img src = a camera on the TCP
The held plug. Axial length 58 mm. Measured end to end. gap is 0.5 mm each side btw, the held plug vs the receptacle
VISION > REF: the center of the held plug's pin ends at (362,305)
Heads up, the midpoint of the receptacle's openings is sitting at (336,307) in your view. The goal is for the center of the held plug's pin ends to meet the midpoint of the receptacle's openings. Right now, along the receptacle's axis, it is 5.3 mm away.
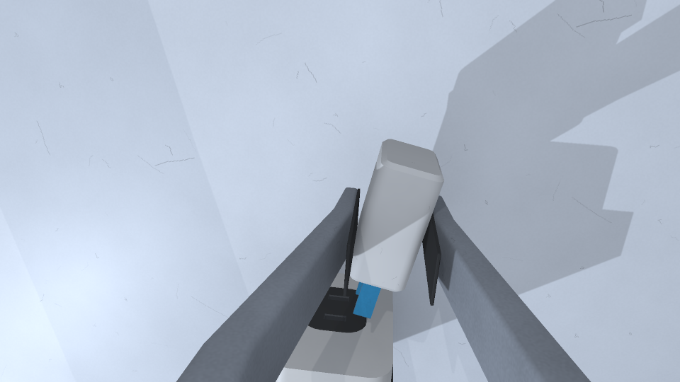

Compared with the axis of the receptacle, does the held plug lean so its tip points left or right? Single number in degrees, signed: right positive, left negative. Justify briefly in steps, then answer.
Tip at (362,305)
50 mm back along its center line: (404,178)
If it were straight, that would be at (374,174)
The difference has a component of 30.7 px right
At about 3.11 px/mm, that's 30.7 / 3.11 = 9.9 mm
Its back end leans asin(9.9 / 50) = 11° that way, so its tip points left
Answer: -11
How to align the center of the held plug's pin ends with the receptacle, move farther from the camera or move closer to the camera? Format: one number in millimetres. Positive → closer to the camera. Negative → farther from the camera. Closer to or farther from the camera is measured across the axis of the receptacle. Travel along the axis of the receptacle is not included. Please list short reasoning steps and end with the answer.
Tip at (362,305), receptacle at (336,307)
Gap along the axis ≈ 5.3 mm
Pushed straight in, it lands at (361,317)
Its miss has a component of 8.3 px closer to the camera
Scale that way ≈ 1.59 px/mm
Offset = 8.3 / 1.59 = 5.2 mm
Answer: -5.2
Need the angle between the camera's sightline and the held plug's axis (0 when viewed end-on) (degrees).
58
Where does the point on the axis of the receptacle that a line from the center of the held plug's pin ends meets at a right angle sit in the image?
(337,295)
